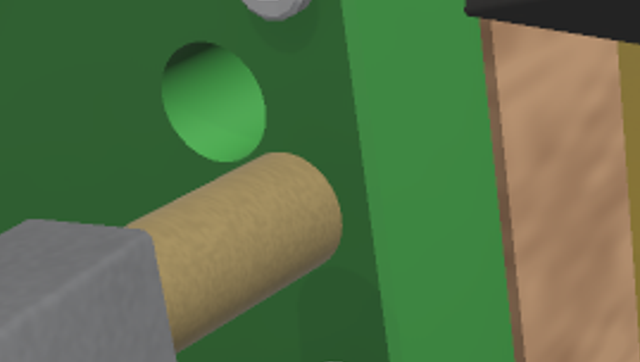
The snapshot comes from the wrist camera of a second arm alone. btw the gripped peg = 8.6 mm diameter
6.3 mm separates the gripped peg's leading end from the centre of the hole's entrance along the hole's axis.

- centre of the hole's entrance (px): (213, 102)
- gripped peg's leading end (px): (290, 211)
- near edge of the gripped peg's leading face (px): (332, 188)
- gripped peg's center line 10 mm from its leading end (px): (204, 259)
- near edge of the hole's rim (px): (254, 77)
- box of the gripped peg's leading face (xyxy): [239, 152, 342, 268]
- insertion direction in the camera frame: [0.42, -0.43, 0.80]
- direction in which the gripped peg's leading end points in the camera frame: [0.44, -0.41, 0.80]
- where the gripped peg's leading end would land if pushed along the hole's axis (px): (337, 181)
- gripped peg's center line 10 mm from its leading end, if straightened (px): (208, 262)
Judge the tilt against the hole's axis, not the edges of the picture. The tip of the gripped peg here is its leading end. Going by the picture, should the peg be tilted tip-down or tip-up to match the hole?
tip-up
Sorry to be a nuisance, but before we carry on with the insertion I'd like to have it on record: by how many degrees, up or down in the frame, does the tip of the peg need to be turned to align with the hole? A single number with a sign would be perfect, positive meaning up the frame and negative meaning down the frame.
+2°
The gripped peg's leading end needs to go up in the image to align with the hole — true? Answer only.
yes
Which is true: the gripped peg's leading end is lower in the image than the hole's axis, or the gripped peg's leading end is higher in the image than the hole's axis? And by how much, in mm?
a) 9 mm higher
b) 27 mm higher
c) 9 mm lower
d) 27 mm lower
c
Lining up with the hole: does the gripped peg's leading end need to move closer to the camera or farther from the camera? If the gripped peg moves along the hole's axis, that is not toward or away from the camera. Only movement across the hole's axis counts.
farther
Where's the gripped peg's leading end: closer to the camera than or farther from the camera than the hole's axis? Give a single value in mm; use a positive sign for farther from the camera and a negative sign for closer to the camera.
-6
